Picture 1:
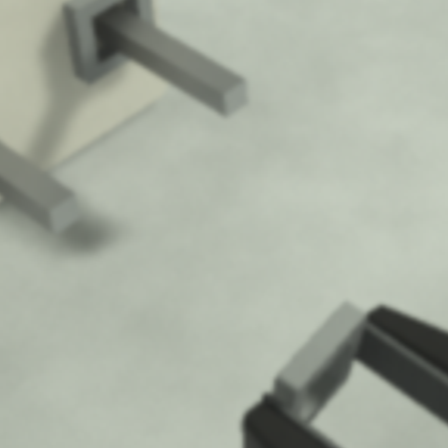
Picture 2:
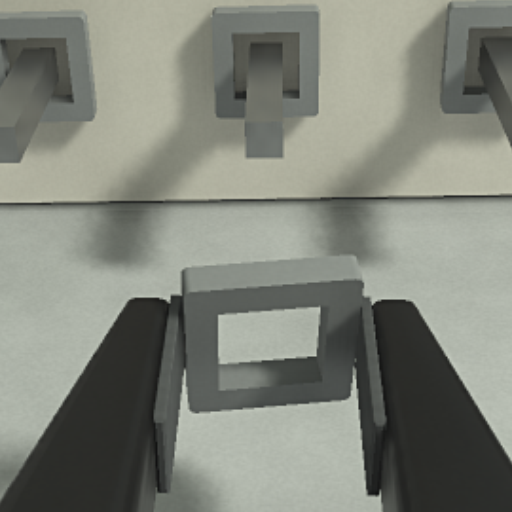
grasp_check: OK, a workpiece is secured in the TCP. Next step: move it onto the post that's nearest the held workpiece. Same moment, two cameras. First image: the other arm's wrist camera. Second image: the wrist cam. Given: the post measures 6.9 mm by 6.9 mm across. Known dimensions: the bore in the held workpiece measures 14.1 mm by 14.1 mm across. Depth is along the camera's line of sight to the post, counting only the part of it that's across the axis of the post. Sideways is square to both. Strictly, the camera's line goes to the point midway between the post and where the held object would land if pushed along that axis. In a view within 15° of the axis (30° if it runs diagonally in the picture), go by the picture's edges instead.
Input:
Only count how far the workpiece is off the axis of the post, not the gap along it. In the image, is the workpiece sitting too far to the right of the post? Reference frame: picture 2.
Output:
Yes
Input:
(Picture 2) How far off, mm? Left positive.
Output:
-1.1 mm
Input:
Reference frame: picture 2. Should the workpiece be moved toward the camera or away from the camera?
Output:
away from the camera
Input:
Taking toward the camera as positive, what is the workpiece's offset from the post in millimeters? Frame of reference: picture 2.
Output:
1.7 mm
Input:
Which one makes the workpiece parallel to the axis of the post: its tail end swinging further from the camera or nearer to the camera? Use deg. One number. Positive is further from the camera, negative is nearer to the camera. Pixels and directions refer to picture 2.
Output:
-13
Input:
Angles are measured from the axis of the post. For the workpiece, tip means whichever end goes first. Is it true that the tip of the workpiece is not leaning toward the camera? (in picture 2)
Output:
No
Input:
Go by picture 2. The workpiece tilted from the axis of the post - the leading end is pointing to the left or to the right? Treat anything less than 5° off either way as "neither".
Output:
Left
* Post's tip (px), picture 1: (65, 214)
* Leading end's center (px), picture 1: (302, 370)
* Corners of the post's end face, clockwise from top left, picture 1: (49, 211), (75, 193), (80, 217), (54, 235)
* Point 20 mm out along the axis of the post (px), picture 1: (129, 259)
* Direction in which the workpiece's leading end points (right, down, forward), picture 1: [-0.82, -0.50, 0.28]
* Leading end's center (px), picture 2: (267, 323)
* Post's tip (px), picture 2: (264, 140)
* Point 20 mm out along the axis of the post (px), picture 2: (262, 186)
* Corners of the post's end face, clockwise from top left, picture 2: (244, 122), (282, 121), (283, 157), (245, 158)
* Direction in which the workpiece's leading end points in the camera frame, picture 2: [-0.12, -0.76, 0.64]
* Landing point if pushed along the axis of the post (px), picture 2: (270, 131)
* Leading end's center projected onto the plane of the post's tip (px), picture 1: (68, 205)
